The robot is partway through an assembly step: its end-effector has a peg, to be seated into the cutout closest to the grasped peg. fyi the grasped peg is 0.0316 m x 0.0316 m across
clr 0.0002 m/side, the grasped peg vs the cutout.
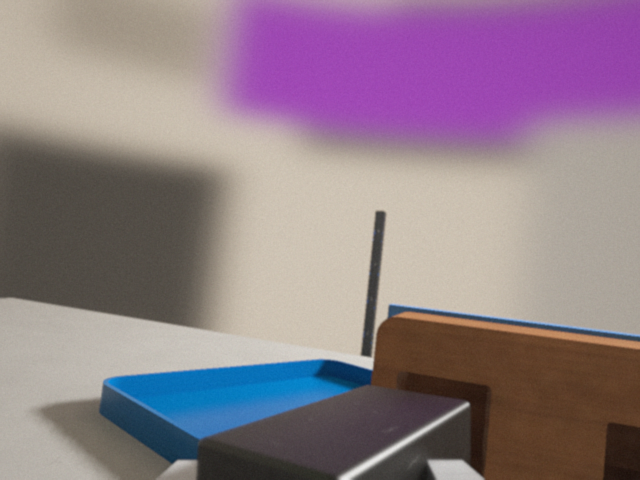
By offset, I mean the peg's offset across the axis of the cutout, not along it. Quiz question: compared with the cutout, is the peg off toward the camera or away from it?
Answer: Toward it
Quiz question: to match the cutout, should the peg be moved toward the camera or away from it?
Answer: Away from it
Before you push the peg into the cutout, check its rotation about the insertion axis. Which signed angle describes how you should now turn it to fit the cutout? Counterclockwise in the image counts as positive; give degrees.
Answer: -5.0°
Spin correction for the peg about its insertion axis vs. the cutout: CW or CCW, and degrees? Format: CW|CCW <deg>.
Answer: CW 5.0
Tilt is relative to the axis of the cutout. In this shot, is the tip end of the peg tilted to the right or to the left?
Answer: It's tilted to the right.
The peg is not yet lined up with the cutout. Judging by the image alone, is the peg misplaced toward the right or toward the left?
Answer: Toward the left
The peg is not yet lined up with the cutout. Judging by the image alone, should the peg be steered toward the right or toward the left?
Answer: Toward the right
